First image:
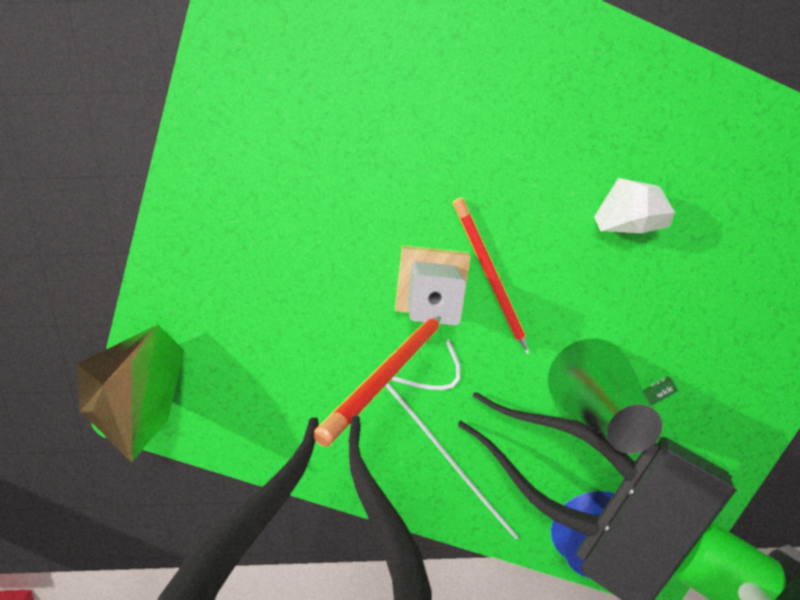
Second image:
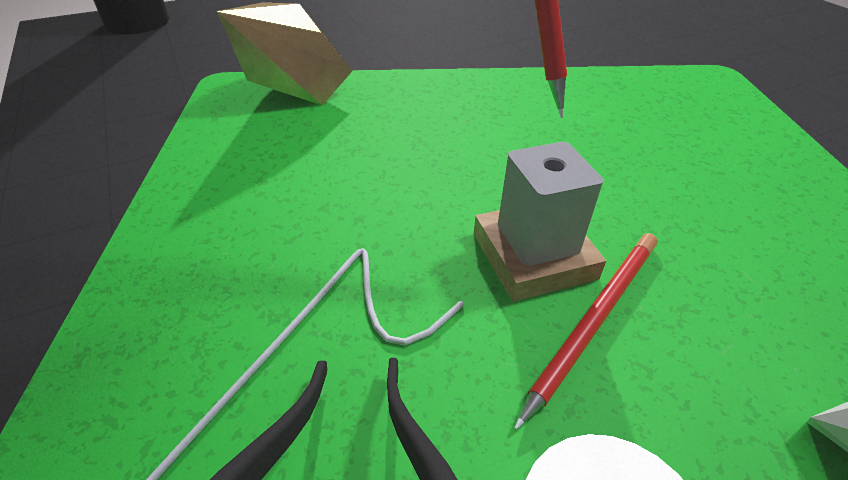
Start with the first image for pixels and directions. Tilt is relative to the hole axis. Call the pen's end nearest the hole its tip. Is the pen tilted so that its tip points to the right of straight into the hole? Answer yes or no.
yes
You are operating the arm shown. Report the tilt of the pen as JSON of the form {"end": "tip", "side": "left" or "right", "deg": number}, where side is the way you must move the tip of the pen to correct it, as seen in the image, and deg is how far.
{"end": "tip", "side": "left", "deg": 25}
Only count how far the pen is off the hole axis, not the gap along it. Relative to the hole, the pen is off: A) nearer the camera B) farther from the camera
B
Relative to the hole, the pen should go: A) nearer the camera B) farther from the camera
A
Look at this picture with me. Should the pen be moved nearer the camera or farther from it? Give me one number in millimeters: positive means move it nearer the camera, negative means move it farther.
+3.6 mm
